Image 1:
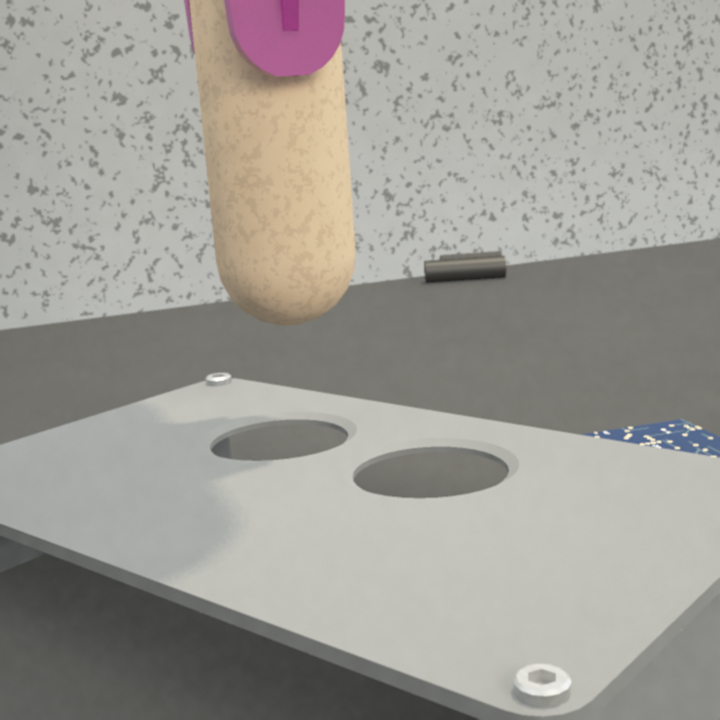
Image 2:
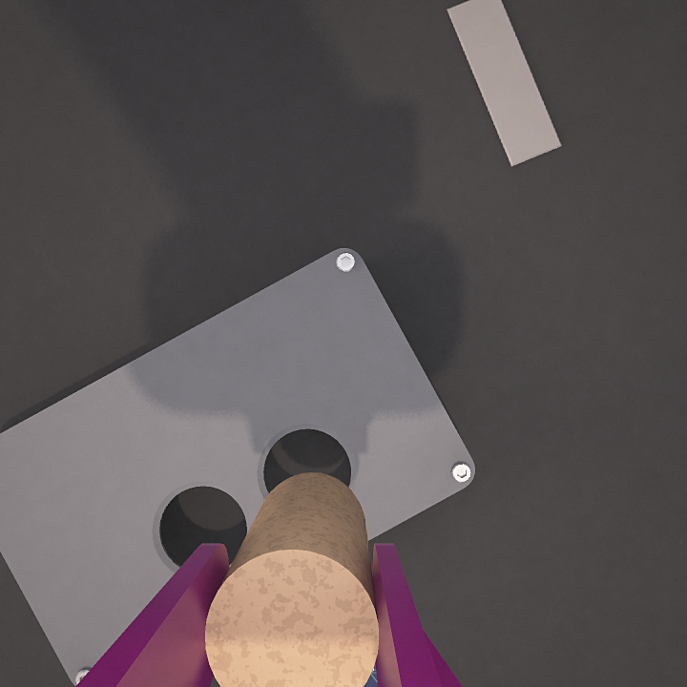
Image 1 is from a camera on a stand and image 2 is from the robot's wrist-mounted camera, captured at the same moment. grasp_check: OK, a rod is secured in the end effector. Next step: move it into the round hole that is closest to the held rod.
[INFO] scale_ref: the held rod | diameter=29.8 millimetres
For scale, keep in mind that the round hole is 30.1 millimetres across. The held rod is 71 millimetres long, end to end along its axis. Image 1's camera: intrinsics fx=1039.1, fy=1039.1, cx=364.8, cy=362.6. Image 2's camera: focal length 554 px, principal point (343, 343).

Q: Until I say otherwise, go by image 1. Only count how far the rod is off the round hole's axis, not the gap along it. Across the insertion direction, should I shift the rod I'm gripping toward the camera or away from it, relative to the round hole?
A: I should shift it toward the camera.

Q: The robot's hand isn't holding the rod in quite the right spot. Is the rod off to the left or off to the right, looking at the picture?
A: It's off to the right.
